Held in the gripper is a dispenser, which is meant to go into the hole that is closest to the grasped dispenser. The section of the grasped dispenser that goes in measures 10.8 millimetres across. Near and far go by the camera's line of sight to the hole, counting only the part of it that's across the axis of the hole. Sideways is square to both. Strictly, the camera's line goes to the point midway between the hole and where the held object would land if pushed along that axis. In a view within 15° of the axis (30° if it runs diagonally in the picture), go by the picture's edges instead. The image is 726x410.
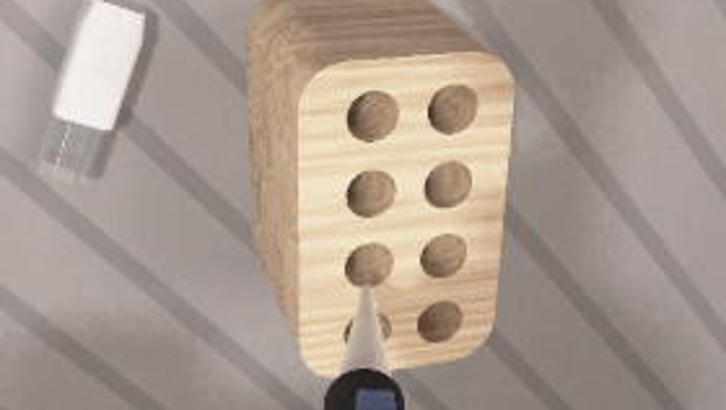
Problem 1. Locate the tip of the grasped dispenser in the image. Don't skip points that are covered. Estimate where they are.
(366, 289)

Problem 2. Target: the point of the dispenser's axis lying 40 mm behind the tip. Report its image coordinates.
(364, 376)

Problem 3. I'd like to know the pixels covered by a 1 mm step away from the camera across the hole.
3.8

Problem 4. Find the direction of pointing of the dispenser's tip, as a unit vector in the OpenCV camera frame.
[0.01, -0.35, 0.94]

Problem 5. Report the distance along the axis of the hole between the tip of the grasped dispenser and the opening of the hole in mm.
9 mm

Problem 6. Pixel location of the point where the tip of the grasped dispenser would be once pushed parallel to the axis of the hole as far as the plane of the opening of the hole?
(354, 268)

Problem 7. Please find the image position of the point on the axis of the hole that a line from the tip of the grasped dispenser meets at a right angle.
(382, 286)

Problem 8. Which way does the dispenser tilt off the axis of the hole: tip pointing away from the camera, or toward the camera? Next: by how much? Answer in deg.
away, 15.4°

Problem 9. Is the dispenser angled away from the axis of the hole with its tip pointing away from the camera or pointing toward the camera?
away

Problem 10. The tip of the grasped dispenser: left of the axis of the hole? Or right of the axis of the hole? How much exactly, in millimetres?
left, 3 mm

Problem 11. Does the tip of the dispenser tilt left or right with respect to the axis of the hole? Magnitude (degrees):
right, 11.2°

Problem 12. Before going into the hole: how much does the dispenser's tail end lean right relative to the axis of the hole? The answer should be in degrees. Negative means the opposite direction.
-11.2
